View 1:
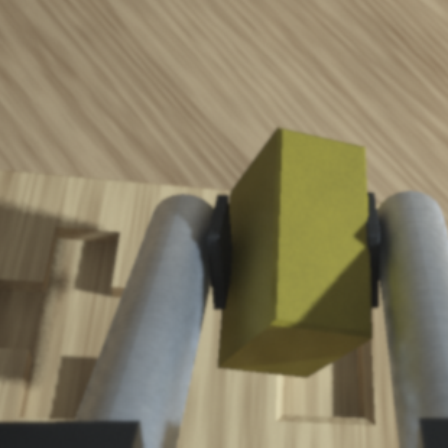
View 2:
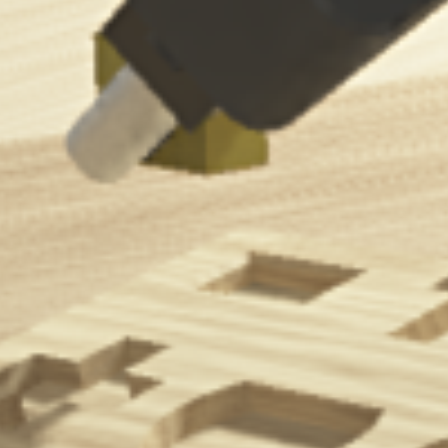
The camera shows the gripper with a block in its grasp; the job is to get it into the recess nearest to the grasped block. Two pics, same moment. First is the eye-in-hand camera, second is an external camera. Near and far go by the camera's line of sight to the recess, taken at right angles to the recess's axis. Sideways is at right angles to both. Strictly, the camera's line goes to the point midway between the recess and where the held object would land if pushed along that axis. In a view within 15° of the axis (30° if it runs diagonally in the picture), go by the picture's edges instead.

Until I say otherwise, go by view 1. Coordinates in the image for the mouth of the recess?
[325, 332]

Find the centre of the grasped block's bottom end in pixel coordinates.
[265, 281]

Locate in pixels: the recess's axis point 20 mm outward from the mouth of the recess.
[343, 306]

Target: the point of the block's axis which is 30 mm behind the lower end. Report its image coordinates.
[322, 226]

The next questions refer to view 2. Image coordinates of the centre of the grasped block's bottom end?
[183, 163]

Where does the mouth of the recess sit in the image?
[272, 278]

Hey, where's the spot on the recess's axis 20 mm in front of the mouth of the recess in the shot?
[256, 202]

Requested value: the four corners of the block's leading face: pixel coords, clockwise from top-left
[103, 160], [160, 151], [263, 166], [207, 176]

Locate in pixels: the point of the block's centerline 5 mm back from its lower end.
[182, 142]

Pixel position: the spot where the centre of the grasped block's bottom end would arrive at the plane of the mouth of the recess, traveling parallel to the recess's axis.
[216, 311]

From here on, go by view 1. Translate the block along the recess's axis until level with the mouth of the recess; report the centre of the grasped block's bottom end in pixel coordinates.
[243, 336]

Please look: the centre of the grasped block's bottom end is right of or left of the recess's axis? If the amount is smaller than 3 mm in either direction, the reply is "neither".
Left

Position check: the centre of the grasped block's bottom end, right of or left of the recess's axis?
Left

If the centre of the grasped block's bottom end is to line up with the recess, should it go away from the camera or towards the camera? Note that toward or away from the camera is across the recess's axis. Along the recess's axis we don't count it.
Away

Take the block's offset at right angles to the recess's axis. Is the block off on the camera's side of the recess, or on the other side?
the camera's side

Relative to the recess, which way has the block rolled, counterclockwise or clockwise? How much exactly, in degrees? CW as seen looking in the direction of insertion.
0°

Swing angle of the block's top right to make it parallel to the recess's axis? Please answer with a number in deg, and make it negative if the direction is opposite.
-11

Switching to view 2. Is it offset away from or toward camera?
Toward

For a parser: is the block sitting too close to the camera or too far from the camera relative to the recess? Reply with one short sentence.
It is too close to the camera.
